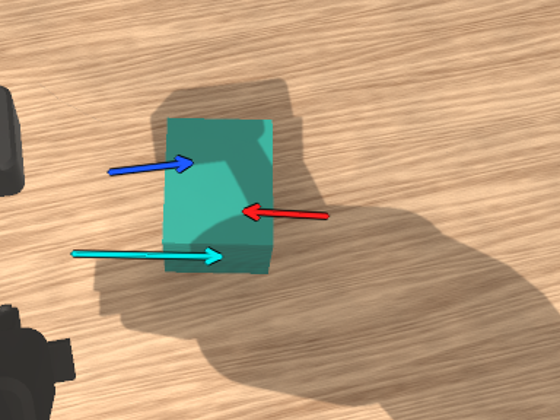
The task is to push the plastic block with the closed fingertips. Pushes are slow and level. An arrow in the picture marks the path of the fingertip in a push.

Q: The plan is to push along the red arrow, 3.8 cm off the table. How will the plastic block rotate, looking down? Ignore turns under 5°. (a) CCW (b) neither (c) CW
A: c
